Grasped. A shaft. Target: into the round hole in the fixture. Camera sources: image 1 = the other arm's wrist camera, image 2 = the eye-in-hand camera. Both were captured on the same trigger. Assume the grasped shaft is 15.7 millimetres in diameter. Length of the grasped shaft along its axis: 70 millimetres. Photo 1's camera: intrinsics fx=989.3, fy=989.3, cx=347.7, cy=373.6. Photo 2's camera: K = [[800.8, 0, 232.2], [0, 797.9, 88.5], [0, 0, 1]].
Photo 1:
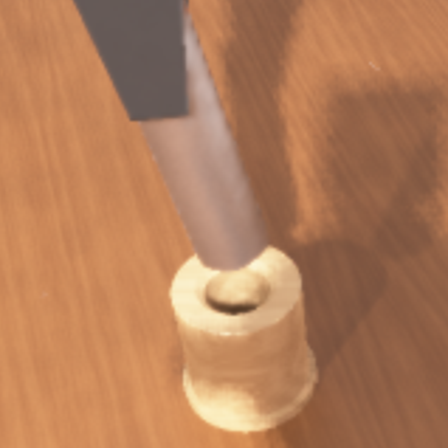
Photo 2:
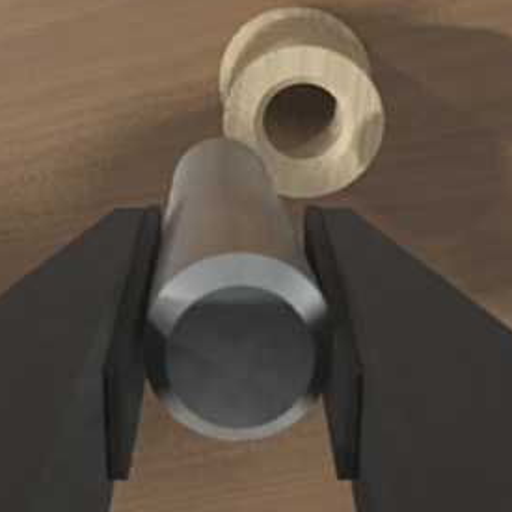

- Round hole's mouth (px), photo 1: (236, 285)
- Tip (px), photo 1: (236, 252)
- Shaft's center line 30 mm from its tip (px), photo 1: (189, 133)
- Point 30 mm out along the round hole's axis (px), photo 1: (220, 187)
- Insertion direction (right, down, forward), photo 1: [0.02, 0.64, 0.77]
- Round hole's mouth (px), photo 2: (303, 124)
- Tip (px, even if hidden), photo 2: (221, 182)
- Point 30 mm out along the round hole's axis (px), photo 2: (315, 181)
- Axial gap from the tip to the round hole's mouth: 24.7 mm
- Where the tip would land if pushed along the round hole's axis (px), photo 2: (225, 135)
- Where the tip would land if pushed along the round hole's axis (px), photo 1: (248, 331)
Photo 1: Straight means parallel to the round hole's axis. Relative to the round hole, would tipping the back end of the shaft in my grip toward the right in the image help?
Yes
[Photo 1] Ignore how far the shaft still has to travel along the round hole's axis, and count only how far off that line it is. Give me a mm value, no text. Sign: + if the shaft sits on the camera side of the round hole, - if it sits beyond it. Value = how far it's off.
15.3
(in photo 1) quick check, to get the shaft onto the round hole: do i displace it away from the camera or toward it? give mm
away from the camera, 15.3 mm
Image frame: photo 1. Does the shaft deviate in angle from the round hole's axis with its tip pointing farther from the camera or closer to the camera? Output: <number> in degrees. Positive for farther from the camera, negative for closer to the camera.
-4
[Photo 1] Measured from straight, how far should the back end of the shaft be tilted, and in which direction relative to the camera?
4°, toward the camera
